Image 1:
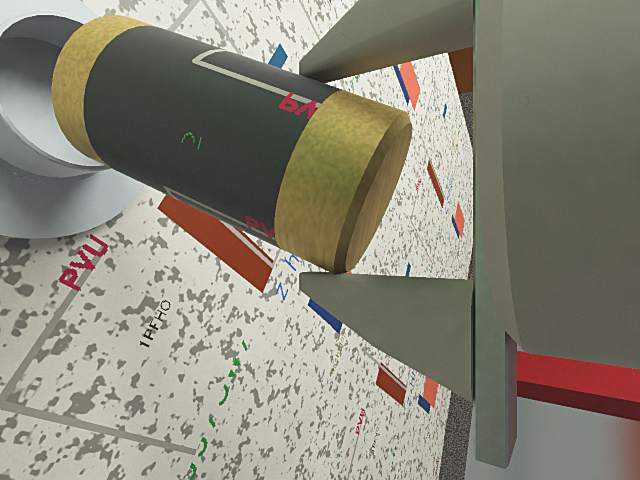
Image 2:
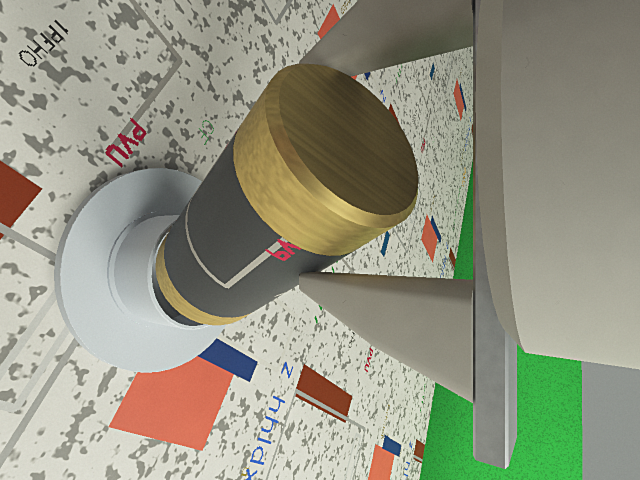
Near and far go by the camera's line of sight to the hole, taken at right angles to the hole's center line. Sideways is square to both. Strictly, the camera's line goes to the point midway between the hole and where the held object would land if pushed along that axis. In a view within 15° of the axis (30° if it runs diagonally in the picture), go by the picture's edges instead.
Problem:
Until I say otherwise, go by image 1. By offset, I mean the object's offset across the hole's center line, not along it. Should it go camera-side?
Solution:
Yes.
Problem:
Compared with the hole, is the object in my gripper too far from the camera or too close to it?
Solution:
It's too far from the camera.
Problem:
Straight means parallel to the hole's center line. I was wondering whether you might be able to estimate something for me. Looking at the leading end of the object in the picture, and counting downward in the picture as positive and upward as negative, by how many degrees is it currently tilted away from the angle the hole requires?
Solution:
-30°
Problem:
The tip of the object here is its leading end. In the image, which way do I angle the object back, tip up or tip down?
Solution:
Tip down
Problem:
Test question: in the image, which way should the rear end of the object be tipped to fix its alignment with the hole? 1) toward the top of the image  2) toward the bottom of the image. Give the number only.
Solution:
1
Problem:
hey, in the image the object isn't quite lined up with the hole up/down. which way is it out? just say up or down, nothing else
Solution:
down
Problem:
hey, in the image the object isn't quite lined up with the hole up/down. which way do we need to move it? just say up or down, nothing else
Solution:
up
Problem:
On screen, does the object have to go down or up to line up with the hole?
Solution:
Up
